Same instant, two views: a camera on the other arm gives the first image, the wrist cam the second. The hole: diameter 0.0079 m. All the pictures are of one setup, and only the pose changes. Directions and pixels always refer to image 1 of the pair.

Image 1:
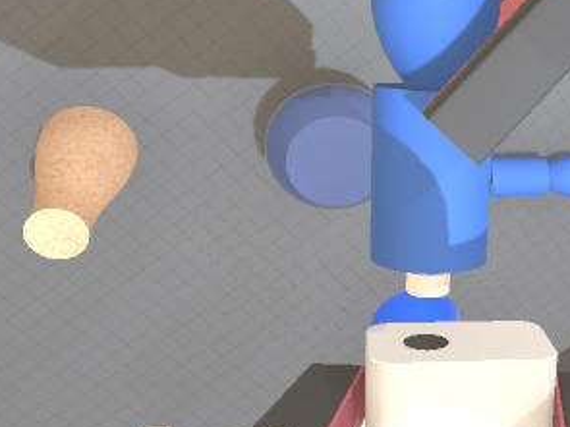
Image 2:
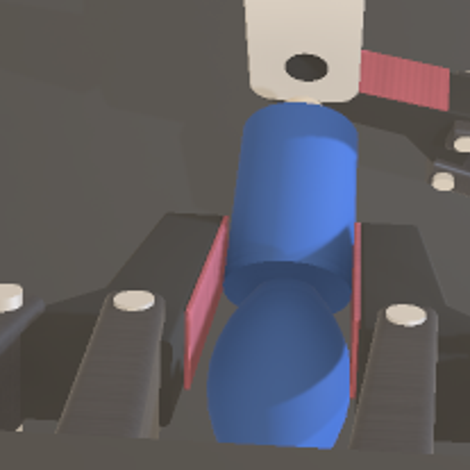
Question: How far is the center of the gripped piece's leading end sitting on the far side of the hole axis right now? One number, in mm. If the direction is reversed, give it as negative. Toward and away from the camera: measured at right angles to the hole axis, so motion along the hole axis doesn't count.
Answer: 0.0

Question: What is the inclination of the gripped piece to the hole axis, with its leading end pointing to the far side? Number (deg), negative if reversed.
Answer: 0

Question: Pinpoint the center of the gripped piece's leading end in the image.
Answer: [427, 291]

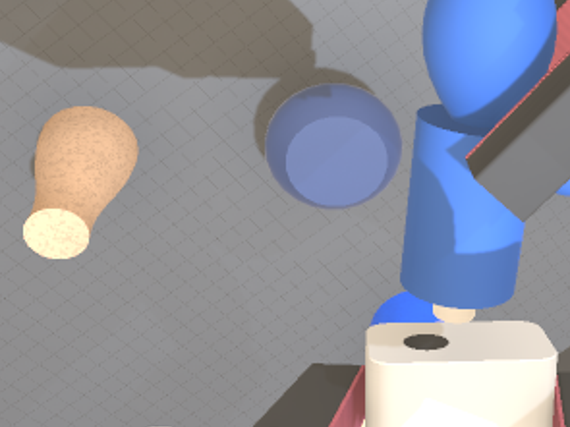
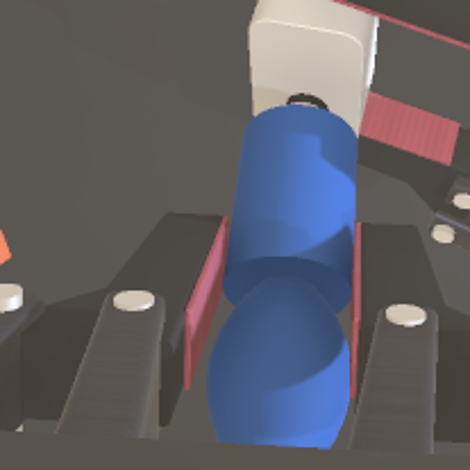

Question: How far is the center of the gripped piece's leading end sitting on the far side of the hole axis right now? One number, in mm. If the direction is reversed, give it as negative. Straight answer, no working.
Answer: 0.2

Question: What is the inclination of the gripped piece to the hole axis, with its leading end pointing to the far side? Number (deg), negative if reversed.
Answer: 9

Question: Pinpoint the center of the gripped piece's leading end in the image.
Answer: [453, 313]
